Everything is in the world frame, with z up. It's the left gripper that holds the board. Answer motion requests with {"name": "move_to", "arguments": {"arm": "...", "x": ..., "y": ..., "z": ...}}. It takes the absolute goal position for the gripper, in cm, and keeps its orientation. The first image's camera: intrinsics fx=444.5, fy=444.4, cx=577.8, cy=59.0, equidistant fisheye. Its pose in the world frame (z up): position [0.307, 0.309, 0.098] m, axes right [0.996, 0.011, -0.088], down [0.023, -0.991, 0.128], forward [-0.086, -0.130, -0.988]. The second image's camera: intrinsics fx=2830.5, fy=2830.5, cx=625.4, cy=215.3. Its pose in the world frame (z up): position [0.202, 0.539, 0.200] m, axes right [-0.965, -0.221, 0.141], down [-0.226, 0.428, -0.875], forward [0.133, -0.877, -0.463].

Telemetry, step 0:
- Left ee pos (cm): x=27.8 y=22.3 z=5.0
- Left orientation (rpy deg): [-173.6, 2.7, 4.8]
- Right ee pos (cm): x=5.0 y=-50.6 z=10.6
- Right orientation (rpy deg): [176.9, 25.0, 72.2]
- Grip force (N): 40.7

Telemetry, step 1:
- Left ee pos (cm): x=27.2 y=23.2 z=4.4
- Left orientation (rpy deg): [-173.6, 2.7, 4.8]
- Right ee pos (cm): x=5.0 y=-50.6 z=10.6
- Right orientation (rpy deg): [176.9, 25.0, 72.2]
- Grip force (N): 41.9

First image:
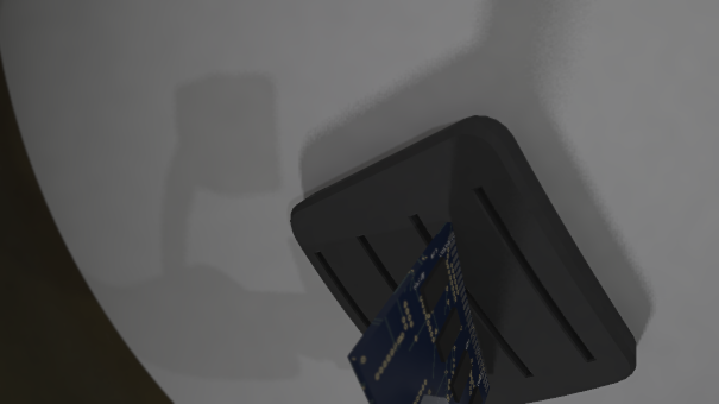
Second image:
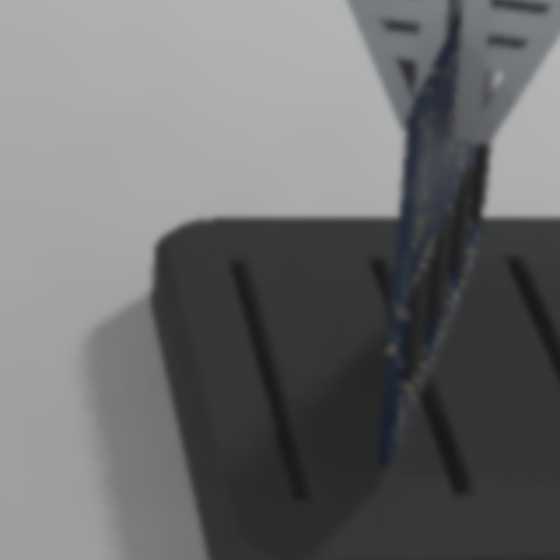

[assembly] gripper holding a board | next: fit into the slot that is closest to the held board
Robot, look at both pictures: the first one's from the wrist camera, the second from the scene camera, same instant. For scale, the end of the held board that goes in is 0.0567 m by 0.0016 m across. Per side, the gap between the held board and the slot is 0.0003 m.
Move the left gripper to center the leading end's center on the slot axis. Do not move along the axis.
{"name": "move_to", "arguments": {"arm": "left", "x": 27.3, "y": 23.4, "z": 4.4}}
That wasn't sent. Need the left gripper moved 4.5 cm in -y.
{"name": "move_to", "arguments": {"arm": "left", "x": 27.2, "y": 18.7, "z": 4.4}}
